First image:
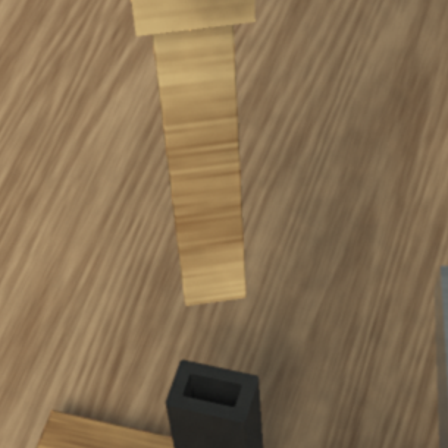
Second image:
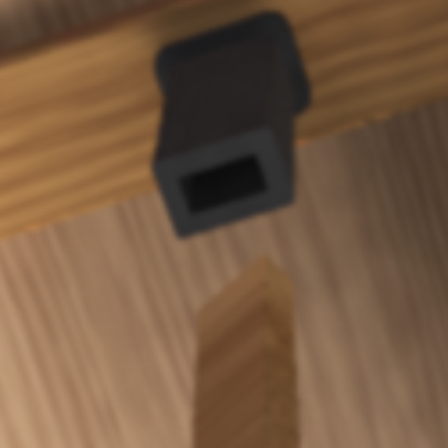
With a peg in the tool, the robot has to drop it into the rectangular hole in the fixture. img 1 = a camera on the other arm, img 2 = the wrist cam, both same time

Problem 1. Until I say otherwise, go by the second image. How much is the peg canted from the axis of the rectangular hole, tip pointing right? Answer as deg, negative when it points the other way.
-1.3

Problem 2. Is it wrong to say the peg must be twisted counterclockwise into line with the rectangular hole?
Yes

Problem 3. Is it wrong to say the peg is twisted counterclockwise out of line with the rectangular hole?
No
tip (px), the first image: (213, 289)
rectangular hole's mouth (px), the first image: (212, 390)
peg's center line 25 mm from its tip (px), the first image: (204, 181)
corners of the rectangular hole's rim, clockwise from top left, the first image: (189, 373), (242, 384), (234, 407), (181, 396)
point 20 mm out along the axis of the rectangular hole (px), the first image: (203, 325)
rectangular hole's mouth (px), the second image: (223, 184)
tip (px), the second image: (245, 297)
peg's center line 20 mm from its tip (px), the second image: (245, 381)
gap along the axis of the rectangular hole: 32.6 mm
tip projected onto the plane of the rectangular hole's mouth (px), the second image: (251, 188)
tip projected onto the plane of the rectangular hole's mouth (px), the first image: (226, 401)

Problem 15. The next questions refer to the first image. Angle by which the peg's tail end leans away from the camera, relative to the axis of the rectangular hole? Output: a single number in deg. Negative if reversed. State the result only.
-0.9

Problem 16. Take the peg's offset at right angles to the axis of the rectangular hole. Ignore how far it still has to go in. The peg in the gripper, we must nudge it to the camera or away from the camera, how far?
Away from the camera, 2.4 mm.
